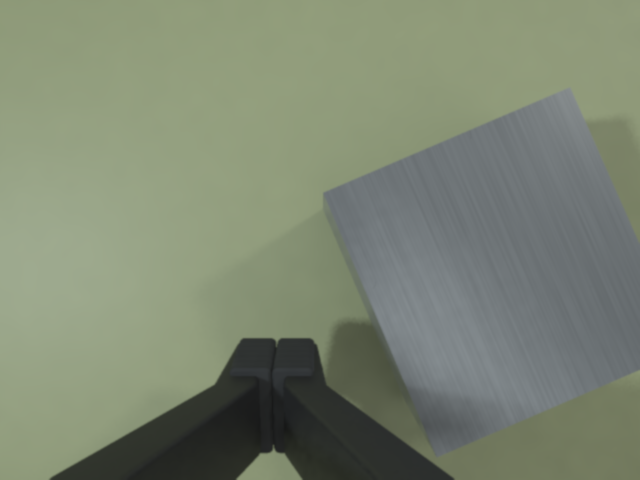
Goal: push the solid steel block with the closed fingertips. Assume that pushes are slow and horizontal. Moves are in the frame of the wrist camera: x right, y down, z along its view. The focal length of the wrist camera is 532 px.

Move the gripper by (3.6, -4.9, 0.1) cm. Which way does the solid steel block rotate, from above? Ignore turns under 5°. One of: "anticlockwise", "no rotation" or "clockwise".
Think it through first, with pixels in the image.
The push goes from (278, 376) to (436, 163).
In the image, it goes mostly up.
The center of mass is at (475, 268). Projected to the push's height, it's at (487, 269).
The push's line passes left of the center of mass.
Pushing up, left of the center of mass, turns it clockwise.
Answer: clockwise
